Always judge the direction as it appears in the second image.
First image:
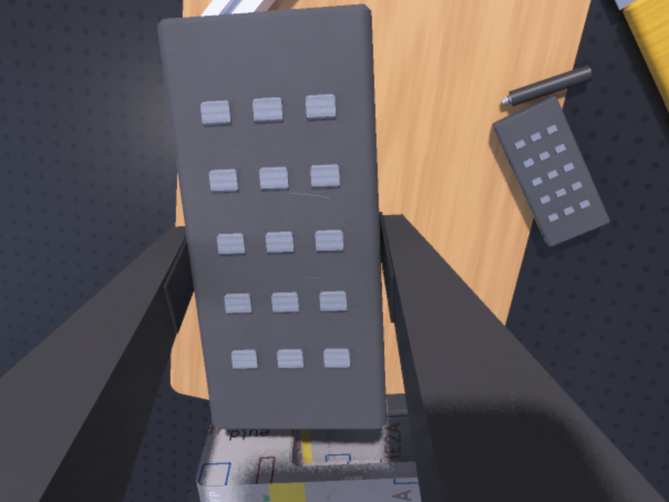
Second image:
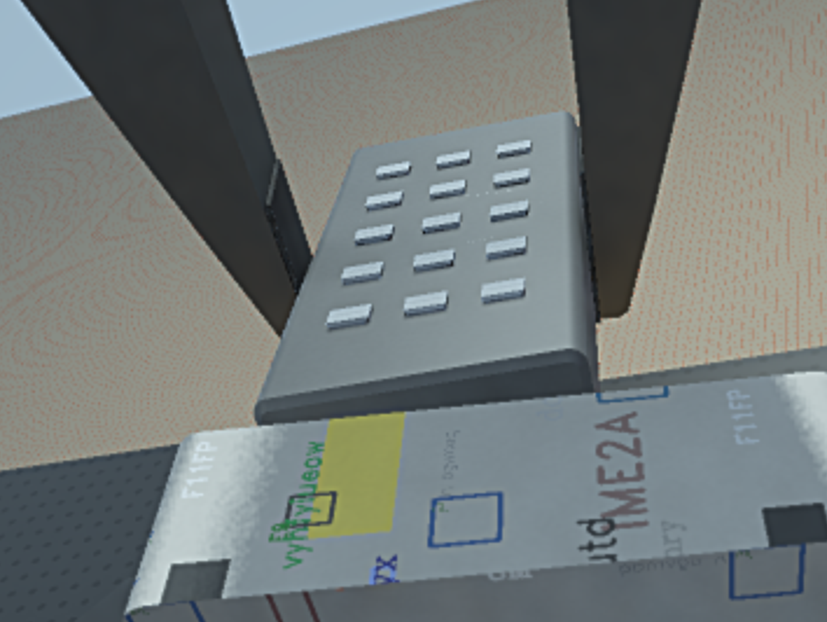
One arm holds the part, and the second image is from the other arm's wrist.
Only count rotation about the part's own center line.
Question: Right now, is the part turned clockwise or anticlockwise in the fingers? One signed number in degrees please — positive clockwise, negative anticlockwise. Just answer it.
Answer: -4
